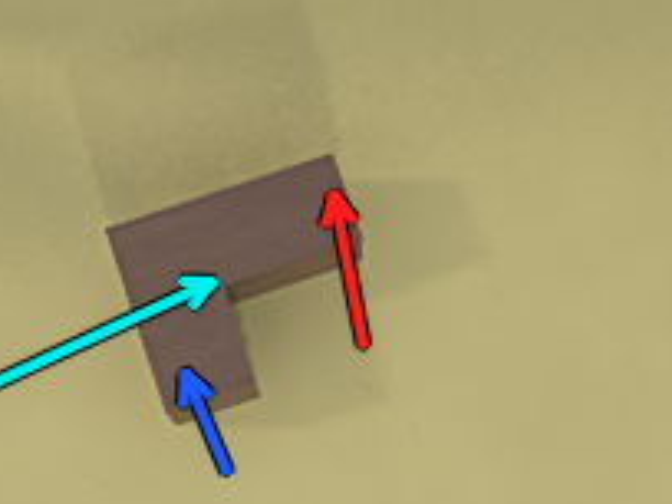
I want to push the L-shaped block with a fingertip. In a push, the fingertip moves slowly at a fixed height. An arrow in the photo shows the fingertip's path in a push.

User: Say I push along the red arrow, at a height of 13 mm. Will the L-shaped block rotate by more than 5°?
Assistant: Yes.
